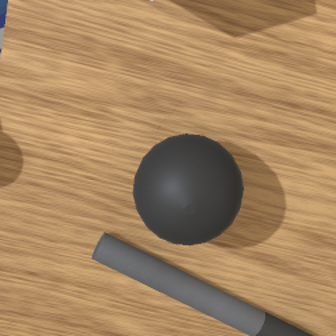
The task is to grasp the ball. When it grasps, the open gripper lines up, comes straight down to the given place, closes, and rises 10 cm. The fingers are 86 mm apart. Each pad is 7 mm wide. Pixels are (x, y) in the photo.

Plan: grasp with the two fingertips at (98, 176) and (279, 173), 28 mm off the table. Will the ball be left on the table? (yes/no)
no
